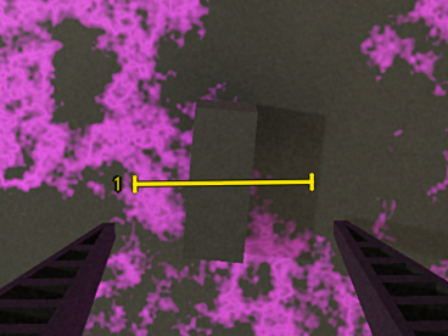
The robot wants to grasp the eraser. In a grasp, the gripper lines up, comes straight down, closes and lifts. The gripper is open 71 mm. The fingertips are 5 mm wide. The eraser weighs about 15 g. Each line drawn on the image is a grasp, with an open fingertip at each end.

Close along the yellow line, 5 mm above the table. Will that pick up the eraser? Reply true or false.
true
